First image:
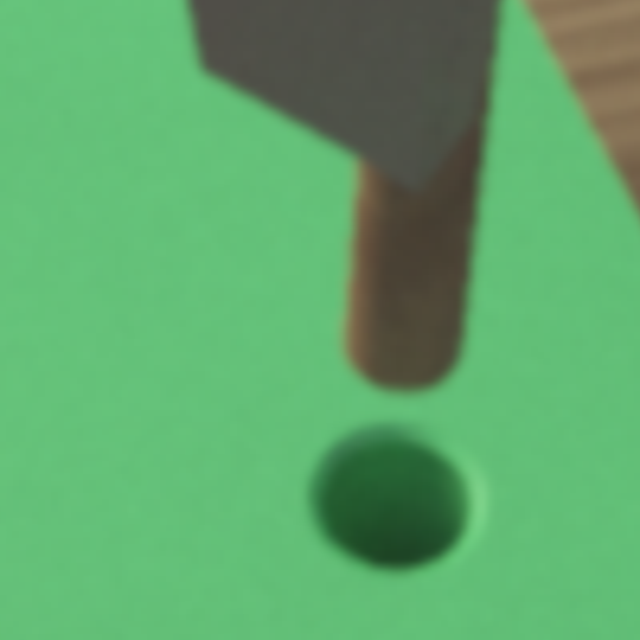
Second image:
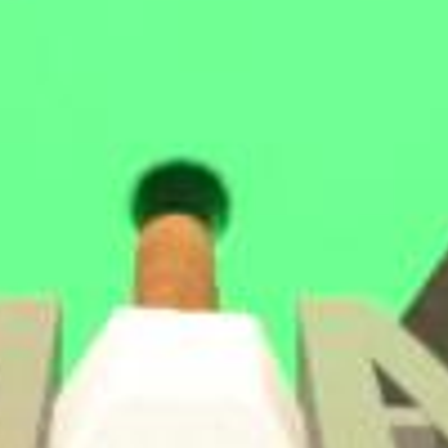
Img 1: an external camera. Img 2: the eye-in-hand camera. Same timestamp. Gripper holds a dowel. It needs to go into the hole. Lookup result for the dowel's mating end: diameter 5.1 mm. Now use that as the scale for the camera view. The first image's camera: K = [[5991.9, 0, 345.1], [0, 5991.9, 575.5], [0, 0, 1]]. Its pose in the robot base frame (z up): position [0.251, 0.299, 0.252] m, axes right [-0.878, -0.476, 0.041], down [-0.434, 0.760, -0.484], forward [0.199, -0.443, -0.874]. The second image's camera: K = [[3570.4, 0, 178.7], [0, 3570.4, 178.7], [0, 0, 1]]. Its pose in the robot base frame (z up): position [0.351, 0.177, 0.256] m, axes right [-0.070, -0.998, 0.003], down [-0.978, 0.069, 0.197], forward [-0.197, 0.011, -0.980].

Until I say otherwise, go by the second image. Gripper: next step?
It's lined up and straight, so push it straight in.
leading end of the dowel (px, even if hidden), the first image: (403, 348)
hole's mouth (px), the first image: (397, 498)
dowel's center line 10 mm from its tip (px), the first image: (415, 218)
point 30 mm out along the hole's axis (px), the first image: (435, 118)
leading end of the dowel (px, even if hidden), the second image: (174, 253)
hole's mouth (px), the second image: (180, 213)
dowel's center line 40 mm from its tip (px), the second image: (178, 422)
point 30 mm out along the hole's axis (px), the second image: (182, 321)
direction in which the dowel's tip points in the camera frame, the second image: [-0.01, -0.20, 0.98]
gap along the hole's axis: 13.0 mm
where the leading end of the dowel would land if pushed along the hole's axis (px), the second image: (174, 210)
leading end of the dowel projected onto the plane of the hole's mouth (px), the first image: (388, 503)
